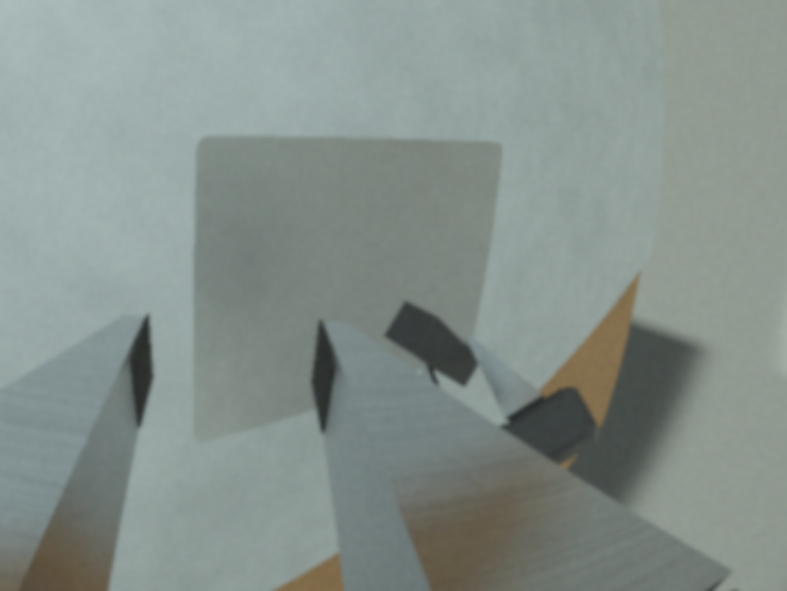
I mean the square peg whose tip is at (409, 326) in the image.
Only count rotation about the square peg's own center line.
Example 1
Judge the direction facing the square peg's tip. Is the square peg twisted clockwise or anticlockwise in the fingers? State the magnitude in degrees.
31 deg anticlockwise
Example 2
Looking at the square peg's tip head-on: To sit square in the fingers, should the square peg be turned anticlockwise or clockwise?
Clockwise
